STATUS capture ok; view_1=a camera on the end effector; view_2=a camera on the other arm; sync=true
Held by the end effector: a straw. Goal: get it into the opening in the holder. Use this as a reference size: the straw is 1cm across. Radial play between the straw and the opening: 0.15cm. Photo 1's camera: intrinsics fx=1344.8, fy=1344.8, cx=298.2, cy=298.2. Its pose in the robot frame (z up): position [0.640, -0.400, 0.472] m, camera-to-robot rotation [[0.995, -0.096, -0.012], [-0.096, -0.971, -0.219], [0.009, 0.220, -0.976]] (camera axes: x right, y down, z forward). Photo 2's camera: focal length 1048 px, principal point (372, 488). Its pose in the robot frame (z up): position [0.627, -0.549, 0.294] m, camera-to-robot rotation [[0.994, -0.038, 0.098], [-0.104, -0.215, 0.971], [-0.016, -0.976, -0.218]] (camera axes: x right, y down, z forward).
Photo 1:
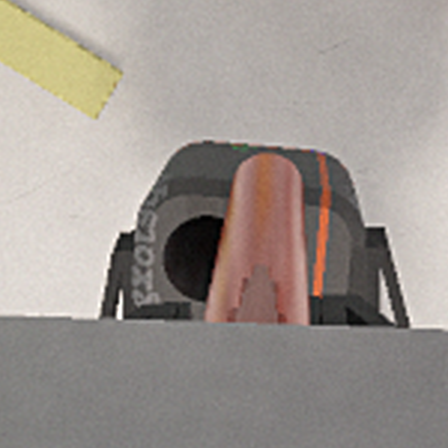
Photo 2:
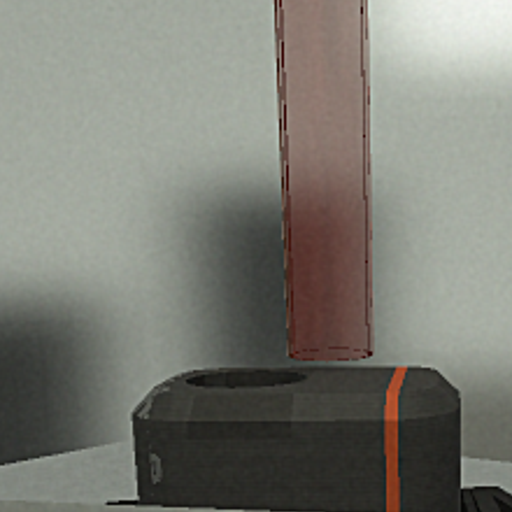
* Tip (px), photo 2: (331, 354)
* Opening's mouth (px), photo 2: (246, 378)
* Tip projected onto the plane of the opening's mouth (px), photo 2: (331, 364)
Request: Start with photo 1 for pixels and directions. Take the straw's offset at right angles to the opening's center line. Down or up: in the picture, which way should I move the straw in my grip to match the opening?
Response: down
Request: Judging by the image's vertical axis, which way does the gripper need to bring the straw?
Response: Down
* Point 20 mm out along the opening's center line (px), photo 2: (236, 184)
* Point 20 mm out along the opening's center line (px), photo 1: (197, 293)
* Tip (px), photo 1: (267, 188)
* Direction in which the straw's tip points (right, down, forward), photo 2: [0.02, 0.96, 0.27]
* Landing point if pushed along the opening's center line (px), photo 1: (267, 187)
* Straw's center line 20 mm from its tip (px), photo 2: (326, 175)
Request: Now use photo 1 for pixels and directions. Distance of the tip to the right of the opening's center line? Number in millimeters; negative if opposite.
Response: +8.7
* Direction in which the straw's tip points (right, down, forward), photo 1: [-0.01, -0.27, 0.96]
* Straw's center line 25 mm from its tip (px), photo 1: (264, 227)
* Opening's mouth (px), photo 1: (207, 259)
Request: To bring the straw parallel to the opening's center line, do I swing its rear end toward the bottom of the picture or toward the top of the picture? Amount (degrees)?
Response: 2° up
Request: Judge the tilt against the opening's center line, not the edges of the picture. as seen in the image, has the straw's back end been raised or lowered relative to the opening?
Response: it's been lowered.
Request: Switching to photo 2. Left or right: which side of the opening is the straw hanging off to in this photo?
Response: right
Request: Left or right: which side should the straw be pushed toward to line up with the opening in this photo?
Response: left
